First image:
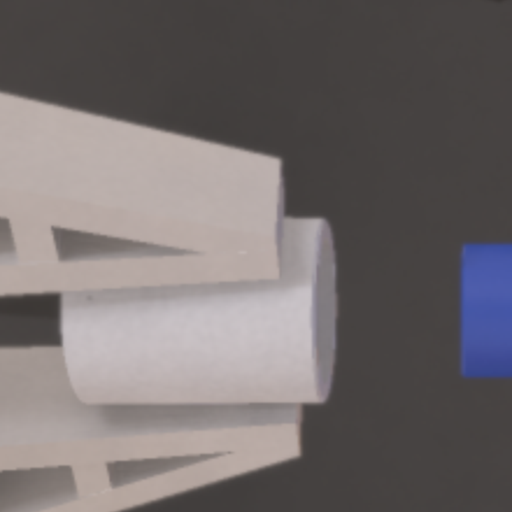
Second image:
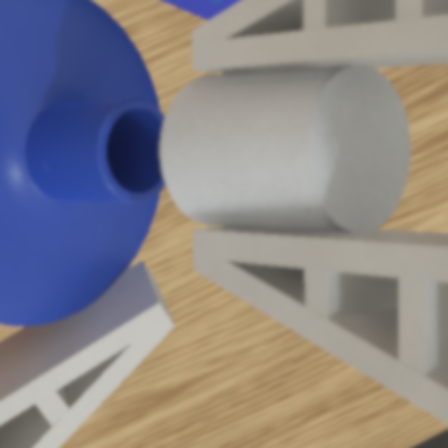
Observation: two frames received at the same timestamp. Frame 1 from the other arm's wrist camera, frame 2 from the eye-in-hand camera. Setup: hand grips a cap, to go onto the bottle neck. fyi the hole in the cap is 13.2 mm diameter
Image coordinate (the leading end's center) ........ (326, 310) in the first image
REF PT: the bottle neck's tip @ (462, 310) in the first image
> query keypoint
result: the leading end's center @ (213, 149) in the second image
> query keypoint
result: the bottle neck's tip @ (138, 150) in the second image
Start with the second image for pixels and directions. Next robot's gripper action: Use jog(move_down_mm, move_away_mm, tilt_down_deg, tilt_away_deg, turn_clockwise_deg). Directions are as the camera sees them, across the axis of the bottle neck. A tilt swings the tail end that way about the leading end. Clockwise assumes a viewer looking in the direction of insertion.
jog(0.0, 0.1, 0, 0, 0)
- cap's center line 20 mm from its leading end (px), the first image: (99, 309)
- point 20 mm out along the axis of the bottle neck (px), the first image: (240, 309)
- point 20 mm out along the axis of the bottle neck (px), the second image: (264, 149)
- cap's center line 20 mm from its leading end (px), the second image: (355, 148)
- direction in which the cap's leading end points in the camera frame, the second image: [-0.77, 0.02, 0.64]
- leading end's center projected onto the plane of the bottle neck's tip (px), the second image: (138, 150)
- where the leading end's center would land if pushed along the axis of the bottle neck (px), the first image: (462, 311)
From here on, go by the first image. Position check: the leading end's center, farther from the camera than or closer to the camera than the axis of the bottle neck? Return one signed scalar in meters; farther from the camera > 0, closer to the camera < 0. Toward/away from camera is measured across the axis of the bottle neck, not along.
0.0000
